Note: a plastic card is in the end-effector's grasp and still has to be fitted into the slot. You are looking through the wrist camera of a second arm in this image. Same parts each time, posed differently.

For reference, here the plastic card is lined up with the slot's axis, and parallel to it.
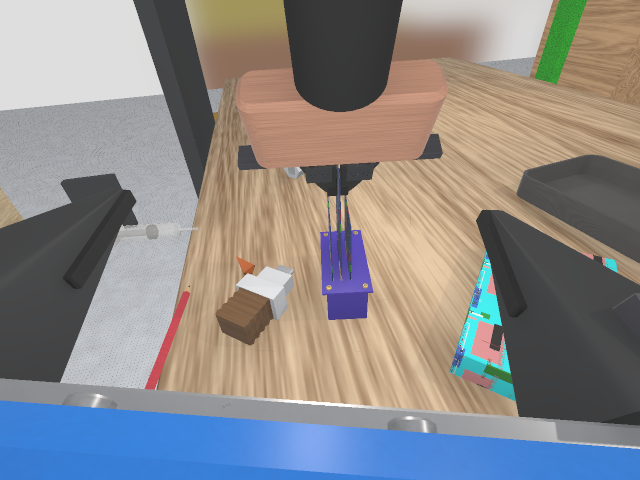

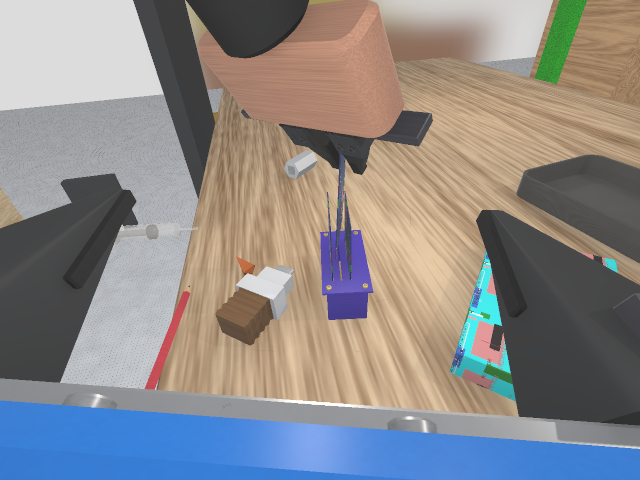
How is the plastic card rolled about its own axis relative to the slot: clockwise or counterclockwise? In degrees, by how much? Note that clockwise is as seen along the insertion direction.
Clockwise, 9°

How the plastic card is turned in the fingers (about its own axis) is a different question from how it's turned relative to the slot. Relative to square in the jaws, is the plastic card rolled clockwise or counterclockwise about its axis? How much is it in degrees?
Counterclockwise, 32°

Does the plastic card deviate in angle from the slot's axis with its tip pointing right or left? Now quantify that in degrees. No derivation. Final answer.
Left, 4°

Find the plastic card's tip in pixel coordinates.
[338, 237]

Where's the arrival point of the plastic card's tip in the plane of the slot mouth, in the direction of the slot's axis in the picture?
[339, 265]

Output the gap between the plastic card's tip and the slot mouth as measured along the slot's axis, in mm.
29.8 mm

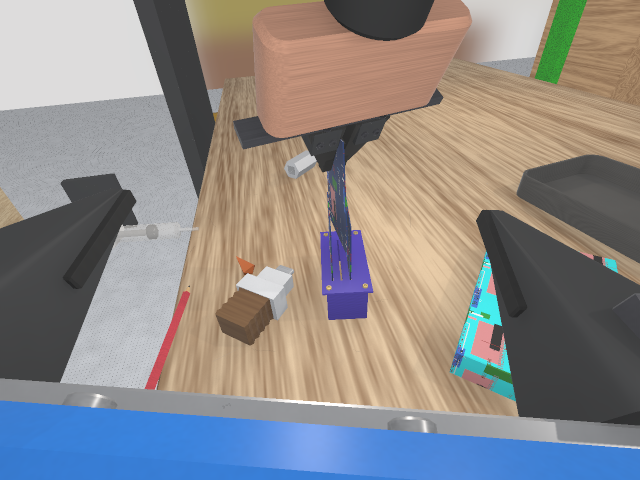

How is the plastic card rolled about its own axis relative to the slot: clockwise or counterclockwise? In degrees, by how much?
Counterclockwise, 11°

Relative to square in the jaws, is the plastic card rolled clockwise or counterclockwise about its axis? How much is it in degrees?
Clockwise, 12°

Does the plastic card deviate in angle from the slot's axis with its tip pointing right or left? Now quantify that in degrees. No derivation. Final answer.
Right, 2°

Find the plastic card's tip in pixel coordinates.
[338, 236]

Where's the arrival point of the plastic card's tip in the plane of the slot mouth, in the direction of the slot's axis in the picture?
[339, 263]

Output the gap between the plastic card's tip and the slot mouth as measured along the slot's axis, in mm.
29.4 mm
